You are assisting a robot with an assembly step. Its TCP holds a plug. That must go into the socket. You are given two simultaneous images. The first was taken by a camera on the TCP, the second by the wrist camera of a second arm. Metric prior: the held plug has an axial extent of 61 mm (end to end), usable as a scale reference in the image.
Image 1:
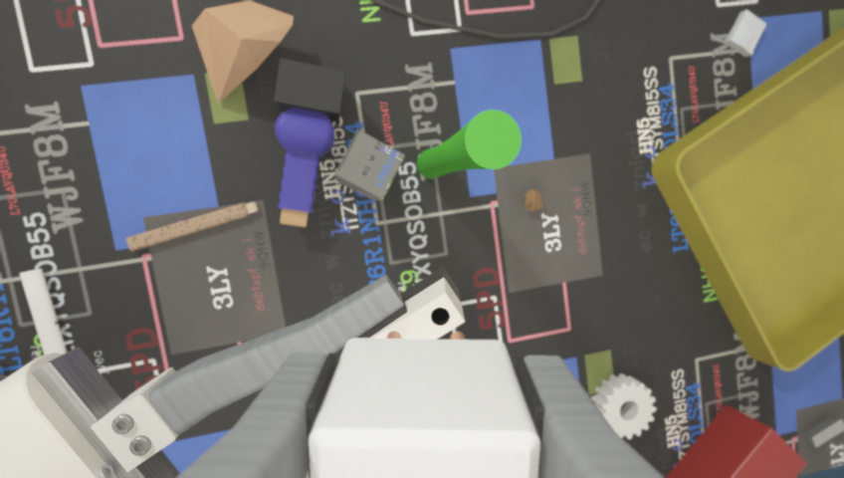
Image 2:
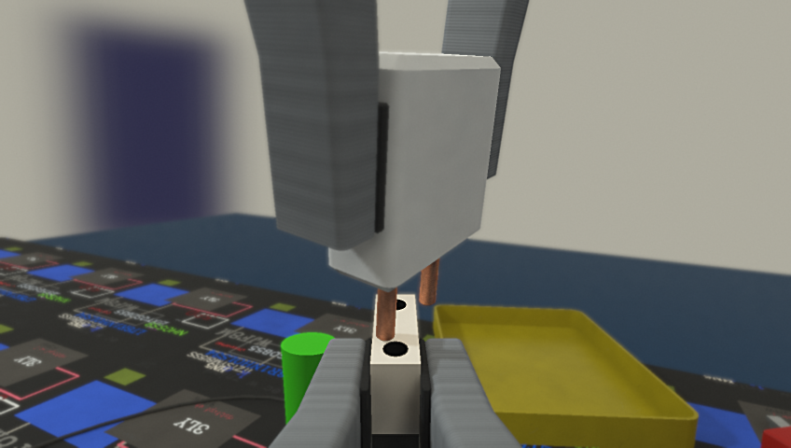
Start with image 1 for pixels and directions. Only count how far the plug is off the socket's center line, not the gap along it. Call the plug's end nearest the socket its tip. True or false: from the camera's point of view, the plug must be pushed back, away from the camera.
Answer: False

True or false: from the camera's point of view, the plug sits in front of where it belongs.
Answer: False

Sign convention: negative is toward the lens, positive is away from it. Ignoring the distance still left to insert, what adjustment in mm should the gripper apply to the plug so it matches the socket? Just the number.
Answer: -0.9

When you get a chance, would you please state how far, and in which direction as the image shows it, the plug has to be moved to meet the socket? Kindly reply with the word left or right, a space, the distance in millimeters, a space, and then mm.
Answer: left 3.7 mm

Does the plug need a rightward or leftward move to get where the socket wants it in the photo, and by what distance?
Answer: Leftward, 3.7 mm

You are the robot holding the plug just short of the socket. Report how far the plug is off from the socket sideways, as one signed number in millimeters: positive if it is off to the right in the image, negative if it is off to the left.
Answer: +3.7 mm

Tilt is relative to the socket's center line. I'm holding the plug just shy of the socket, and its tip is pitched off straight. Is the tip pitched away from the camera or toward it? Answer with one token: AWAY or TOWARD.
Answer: TOWARD

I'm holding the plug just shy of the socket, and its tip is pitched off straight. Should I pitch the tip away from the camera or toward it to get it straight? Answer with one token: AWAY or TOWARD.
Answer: AWAY

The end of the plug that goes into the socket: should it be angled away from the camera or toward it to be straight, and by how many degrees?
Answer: Away from the camera, 3.0°

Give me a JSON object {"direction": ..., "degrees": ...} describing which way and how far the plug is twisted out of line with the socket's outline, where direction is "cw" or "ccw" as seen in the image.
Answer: {"direction": "cw", "degrees": 34.1}

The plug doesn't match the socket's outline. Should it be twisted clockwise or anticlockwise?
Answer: anticlockwise

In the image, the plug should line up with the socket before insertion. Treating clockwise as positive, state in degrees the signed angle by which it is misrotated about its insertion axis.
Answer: +34.1°
